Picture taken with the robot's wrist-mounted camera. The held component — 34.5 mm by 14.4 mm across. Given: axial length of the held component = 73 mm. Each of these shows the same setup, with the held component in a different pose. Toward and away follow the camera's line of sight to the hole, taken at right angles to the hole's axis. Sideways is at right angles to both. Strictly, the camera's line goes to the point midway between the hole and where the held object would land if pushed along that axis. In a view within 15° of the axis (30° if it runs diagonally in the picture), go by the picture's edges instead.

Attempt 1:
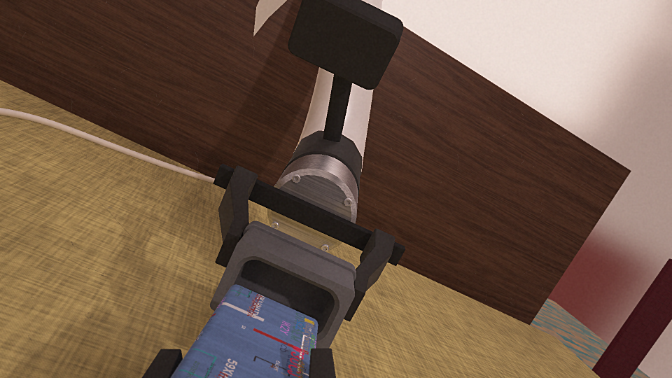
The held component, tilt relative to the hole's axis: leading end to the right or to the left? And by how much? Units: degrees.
0 deg
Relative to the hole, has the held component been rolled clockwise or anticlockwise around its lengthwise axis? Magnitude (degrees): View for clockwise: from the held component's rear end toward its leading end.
0 deg
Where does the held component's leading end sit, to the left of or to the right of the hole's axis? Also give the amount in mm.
Left, 2.7 mm
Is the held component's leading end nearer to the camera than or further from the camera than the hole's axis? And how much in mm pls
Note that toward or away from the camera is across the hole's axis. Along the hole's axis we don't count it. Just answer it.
Nearer, 0.2 mm
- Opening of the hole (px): (282, 300)
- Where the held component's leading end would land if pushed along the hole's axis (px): (276, 297)

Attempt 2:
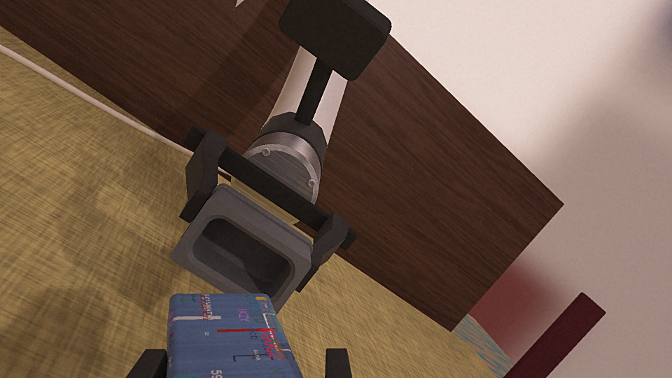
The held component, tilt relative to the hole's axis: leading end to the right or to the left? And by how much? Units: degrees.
Left, 14 deg
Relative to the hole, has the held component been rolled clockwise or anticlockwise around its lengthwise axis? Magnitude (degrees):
Anticlockwise, 27 deg
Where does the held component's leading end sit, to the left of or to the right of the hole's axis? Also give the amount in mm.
Left, 1.1 mm
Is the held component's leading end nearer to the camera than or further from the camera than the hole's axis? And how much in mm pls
Further, 9.0 mm
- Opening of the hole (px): (241, 261)
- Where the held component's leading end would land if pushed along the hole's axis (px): (232, 279)

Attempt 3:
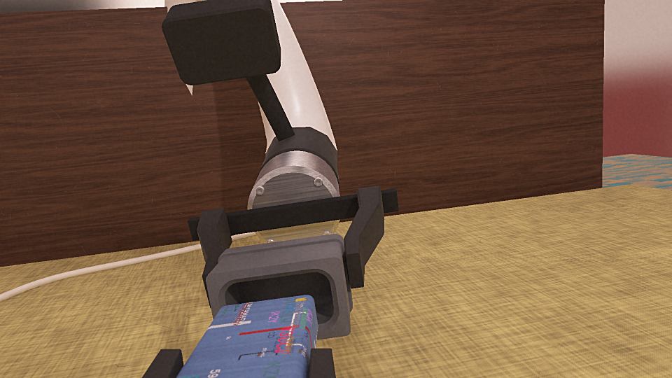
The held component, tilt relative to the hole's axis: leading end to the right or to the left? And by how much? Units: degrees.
0 deg
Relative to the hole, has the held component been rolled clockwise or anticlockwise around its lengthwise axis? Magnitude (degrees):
0 deg
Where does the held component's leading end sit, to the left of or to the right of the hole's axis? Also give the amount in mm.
Left, 1.8 mm
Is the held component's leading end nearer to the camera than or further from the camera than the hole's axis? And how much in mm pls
Further, 1.6 mm
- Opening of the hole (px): (278, 305)
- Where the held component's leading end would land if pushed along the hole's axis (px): (272, 307)

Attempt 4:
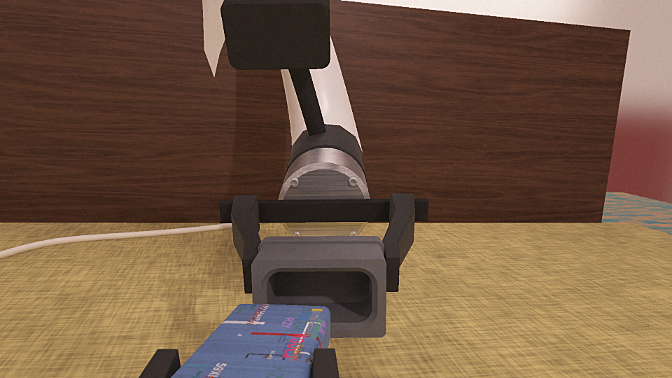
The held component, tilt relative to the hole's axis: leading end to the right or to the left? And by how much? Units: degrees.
Right, 6 deg
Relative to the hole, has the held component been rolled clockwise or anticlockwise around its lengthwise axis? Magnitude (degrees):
0 deg
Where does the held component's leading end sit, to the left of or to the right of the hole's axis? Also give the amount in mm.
Left, 11.5 mm
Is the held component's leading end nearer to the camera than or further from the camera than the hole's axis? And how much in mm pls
Further, 6.6 mm
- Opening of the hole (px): (319, 299)
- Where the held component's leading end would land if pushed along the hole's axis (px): (287, 309)

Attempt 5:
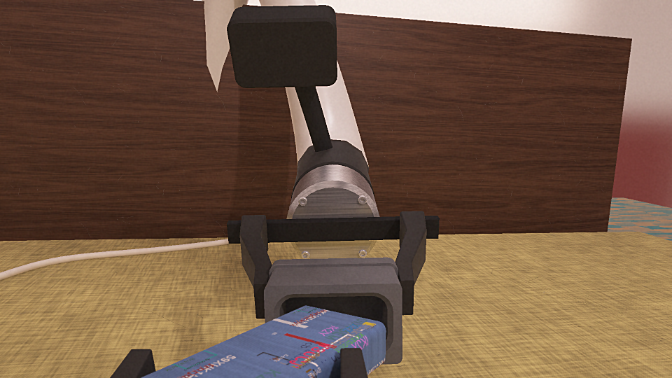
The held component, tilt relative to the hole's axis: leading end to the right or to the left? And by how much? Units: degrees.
Right, 32 deg
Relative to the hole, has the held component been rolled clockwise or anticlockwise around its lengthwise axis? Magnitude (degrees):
Clockwise, 1 deg
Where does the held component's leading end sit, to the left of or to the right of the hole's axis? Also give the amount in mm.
Right, 2.9 mm
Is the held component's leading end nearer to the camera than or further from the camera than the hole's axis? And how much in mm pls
Nearer, 3.0 mm
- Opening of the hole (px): (333, 325)
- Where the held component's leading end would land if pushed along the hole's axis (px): (341, 317)

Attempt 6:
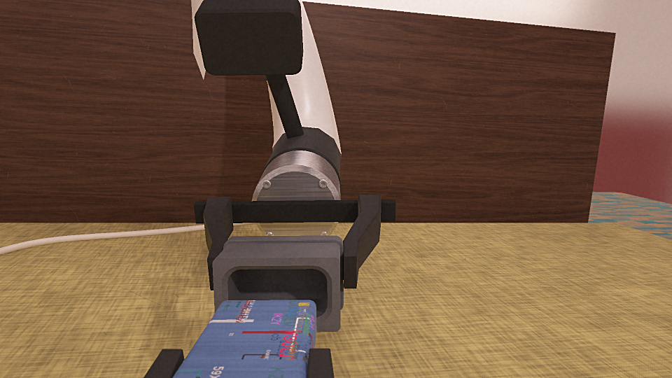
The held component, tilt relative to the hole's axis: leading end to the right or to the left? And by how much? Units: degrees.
0 deg
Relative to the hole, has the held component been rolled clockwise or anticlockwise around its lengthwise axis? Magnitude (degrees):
0 deg
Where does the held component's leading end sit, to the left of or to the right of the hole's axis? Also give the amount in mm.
0.0 mm
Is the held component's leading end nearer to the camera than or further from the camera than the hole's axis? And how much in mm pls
0.0 mm
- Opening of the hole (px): (277, 295)
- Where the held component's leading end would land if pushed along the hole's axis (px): (277, 295)

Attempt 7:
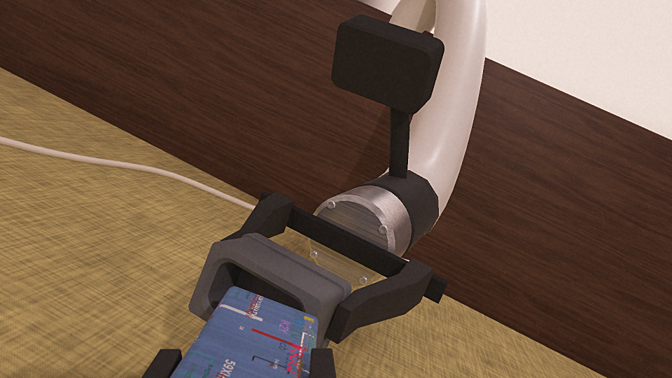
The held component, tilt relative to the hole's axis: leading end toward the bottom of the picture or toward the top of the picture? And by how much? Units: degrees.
Up, 17 deg
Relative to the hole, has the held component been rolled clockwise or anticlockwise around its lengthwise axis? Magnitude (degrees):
Anticlockwise, 1 deg
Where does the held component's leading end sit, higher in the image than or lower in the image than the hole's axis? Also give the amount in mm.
Lower, 7.1 mm
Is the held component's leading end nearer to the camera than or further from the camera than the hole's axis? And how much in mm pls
Nearer, 10.7 mm
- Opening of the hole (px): (251, 305)
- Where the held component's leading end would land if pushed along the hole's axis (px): (280, 312)

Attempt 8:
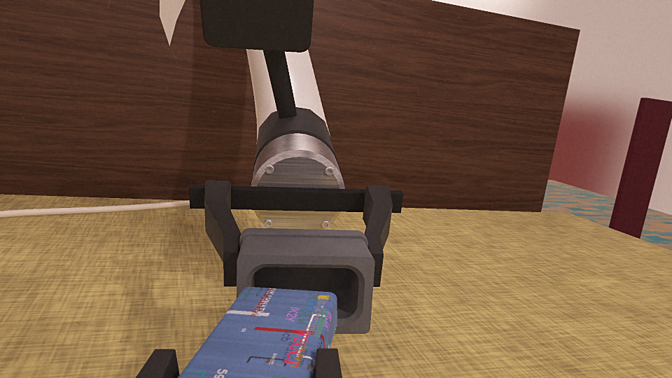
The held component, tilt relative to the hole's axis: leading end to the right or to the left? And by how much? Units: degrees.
Right, 15 deg
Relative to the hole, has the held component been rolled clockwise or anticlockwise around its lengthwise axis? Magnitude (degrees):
Anticlockwise, 3 deg
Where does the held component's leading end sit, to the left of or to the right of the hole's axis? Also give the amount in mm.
Left, 6.1 mm
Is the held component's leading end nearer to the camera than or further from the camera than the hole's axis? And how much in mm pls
Nearer, 0.7 mm
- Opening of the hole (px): (305, 295)
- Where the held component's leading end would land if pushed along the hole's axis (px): (289, 295)
